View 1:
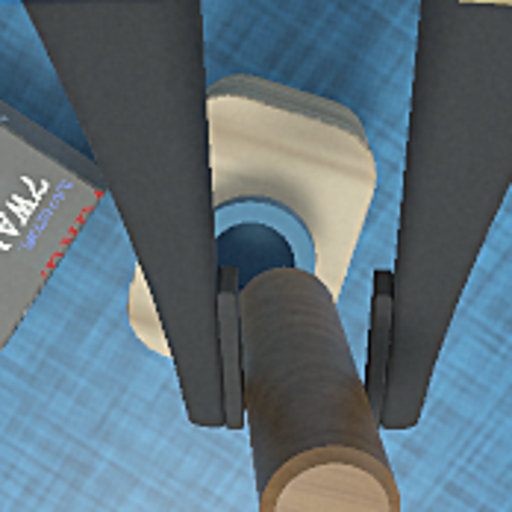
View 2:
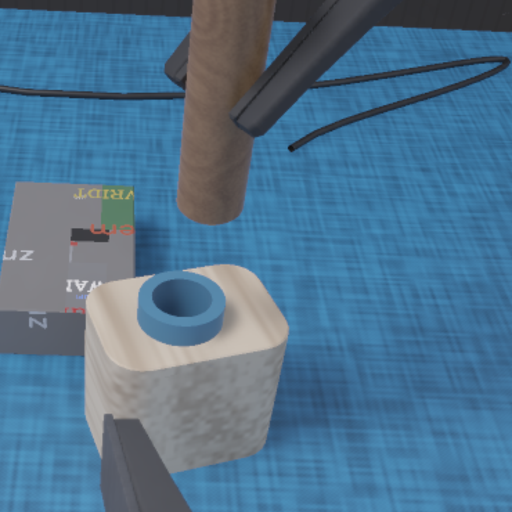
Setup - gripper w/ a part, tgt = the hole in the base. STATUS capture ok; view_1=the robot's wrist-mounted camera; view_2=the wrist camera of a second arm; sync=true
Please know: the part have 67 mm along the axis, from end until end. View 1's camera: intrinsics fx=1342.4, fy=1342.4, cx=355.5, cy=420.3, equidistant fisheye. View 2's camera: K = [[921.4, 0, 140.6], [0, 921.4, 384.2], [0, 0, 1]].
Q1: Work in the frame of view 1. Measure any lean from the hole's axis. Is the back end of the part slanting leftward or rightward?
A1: It slants rightward.
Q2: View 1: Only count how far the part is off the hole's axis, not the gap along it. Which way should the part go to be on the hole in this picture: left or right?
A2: left
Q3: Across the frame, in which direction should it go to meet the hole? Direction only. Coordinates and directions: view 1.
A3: left
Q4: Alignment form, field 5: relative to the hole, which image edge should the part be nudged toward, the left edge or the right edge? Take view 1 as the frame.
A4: Left edge
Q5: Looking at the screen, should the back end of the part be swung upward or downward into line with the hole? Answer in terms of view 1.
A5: upward
